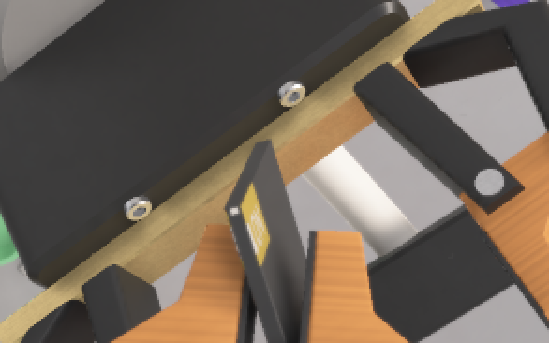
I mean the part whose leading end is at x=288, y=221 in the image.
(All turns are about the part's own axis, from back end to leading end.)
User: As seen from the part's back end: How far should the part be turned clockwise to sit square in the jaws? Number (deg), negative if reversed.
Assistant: 18
